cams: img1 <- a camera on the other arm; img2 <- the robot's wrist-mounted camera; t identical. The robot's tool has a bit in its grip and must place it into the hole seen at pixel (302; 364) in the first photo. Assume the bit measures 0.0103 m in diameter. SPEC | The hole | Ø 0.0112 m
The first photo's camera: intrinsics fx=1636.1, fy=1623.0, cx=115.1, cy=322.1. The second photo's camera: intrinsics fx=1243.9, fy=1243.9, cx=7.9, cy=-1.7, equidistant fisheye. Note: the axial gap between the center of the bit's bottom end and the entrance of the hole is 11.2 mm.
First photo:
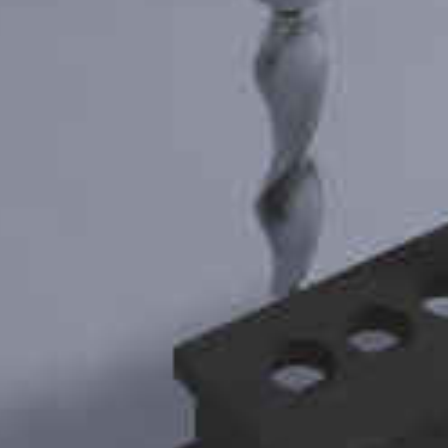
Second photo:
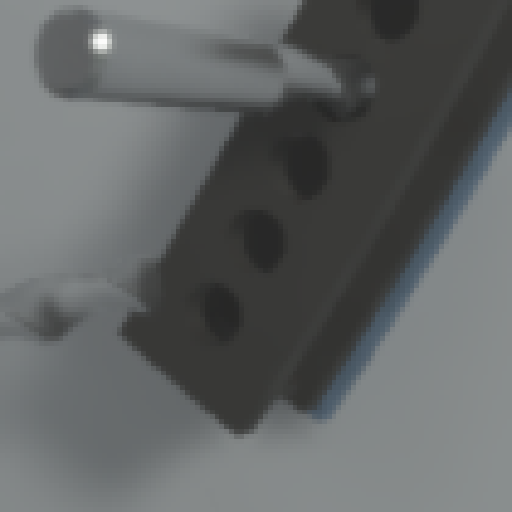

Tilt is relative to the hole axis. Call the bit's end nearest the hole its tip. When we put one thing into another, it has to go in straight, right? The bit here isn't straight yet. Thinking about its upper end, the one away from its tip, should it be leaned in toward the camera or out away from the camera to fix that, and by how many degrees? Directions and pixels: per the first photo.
Out away from the camera, 4 degrees.

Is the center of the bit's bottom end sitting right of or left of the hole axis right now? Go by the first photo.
left

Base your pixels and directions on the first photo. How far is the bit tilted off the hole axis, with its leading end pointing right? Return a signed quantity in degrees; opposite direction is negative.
2

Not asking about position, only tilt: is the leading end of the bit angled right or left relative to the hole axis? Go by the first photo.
right

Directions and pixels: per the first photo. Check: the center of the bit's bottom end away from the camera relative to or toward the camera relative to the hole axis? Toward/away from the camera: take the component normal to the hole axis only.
away
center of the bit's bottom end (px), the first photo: [287, 277]
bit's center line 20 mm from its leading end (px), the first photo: [288, 182]
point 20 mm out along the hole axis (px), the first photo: [310, 268]
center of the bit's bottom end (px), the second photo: [149, 283]
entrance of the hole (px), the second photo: [212, 314]
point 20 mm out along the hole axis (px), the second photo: [146, 326]
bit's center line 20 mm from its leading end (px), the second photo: [75, 303]
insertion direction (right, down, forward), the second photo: [0.64, 0.11, 0.76]
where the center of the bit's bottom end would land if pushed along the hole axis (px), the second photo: [186, 278]
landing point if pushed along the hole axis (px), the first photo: [283, 330]

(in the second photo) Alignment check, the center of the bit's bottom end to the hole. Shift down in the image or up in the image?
down
